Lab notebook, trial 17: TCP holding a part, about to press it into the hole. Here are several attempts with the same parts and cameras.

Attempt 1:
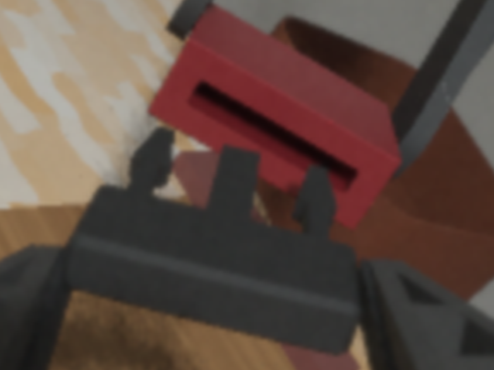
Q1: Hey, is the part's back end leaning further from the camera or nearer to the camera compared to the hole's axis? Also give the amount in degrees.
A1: 0°
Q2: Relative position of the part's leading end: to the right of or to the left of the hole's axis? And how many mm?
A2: 5.3 mm left
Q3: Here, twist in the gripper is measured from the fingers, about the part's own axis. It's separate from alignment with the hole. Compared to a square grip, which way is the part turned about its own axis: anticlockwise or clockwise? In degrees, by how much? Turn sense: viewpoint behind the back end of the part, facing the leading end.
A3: 11° clockwise
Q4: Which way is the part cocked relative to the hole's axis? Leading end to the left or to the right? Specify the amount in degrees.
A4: 0°
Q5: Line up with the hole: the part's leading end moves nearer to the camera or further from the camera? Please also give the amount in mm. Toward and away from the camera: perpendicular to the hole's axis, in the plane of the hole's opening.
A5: 0.8 mm nearer
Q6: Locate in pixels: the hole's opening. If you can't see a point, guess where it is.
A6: (274, 137)
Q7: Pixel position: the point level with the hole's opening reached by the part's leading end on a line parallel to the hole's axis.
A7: (243, 137)

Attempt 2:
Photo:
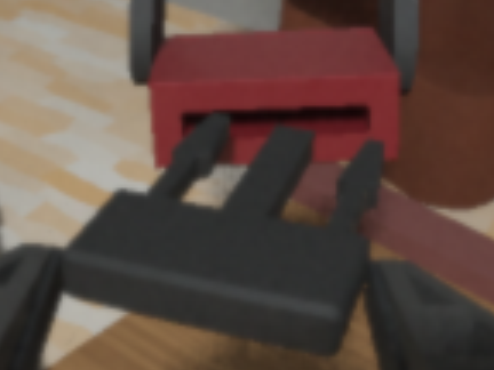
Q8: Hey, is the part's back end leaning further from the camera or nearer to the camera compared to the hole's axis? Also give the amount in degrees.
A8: 3° further
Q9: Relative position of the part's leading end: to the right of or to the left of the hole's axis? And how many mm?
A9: 2.9 mm right
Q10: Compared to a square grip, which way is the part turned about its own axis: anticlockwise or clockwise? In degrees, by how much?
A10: 1° anticlockwise
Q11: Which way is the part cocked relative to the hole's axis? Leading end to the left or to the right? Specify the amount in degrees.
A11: 19° right
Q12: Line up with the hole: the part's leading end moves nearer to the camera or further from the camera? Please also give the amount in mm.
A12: 0.8 mm further
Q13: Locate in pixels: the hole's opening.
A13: (275, 122)
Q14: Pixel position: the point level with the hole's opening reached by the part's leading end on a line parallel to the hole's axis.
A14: (291, 115)

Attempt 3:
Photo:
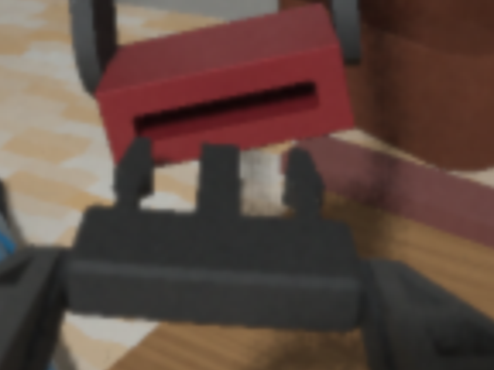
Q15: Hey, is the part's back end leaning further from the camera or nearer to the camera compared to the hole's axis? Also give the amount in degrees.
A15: 0°
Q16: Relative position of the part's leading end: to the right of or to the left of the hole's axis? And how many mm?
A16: 0.7 mm left
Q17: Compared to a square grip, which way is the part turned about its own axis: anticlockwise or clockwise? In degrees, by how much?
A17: 2° clockwise
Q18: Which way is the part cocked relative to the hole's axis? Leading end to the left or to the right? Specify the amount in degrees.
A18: 0°
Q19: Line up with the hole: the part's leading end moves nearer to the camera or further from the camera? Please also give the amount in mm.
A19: 4.0 mm nearer
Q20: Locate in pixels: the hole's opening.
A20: (225, 112)
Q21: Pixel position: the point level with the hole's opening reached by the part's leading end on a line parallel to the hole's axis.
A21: (220, 133)

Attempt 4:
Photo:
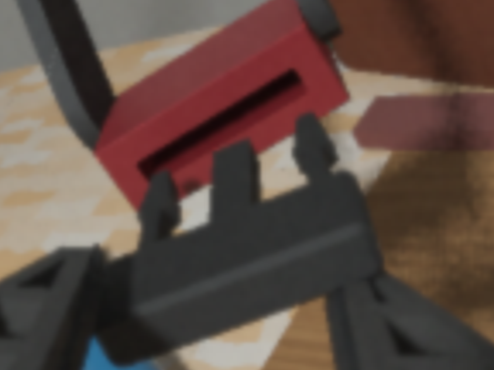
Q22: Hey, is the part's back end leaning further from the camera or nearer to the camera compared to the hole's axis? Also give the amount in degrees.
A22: 0°
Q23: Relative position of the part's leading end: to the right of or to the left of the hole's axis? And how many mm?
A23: 2.8 mm right
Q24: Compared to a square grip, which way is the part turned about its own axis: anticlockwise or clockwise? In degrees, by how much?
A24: 26° anticlockwise
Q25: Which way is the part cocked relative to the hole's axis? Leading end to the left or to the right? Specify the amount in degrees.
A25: 0°
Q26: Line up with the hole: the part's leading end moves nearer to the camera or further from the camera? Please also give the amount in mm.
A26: 1.5 mm nearer
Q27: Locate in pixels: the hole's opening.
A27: (220, 128)
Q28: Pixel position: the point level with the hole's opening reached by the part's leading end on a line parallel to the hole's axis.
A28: (236, 136)

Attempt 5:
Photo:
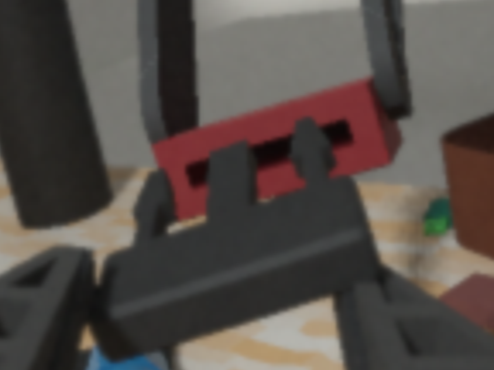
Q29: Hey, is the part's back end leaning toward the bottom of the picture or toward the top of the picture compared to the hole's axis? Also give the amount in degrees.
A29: 13° down
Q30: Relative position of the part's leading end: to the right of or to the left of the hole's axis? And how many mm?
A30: 1.3 mm left
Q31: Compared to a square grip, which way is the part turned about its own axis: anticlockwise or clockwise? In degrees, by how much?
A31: 23° anticlockwise
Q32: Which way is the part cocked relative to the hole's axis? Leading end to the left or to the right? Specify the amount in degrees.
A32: 14° left
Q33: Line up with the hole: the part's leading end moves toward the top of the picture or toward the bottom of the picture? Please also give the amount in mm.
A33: 2.7 mm down
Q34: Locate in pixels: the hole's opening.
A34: (267, 155)
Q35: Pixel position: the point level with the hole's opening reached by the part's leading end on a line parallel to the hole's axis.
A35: (261, 140)

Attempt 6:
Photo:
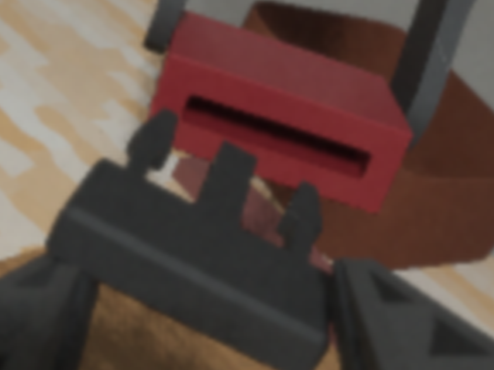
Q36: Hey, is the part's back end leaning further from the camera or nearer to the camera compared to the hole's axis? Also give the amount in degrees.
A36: 1° nearer
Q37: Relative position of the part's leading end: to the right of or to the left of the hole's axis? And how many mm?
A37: 7.3 mm left
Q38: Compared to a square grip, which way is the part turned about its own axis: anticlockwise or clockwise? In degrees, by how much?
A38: 24° clockwise
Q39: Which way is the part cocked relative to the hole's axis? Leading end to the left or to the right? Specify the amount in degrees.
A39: 7° right
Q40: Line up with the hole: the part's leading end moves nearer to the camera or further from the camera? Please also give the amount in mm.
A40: 1.8 mm nearer
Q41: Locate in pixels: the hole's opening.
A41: (277, 137)
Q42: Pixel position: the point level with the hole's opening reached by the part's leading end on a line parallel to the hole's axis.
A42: (235, 149)

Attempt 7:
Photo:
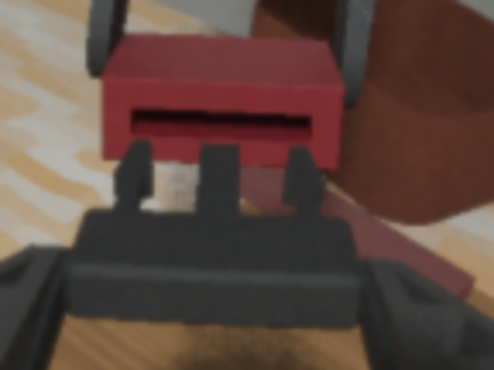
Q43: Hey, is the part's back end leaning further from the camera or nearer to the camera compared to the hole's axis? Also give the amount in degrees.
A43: 0°
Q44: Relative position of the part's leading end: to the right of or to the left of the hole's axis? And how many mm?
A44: 0.0 mm
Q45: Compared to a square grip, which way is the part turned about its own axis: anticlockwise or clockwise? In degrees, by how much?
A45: 0°
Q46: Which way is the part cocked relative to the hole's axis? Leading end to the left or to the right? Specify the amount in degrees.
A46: 0°
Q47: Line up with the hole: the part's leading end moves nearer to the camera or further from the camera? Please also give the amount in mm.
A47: 0.0 mm
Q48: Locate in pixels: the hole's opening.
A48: (221, 125)
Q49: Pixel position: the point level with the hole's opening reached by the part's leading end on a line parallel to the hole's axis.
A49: (221, 125)

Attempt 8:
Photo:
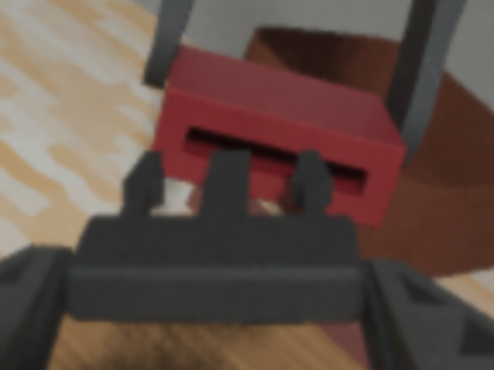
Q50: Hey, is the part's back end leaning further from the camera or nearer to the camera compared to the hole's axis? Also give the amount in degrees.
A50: 1° nearer
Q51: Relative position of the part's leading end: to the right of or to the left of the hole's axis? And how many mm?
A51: 7.7 mm left
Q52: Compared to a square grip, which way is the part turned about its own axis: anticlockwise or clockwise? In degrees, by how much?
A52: 4° anticlockwise
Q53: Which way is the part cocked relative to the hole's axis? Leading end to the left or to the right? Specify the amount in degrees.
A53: 3° right
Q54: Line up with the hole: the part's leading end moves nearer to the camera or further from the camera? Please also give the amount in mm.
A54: 3.4 mm further
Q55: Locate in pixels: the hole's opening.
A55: (276, 161)
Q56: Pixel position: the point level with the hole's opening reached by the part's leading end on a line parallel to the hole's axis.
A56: (231, 147)
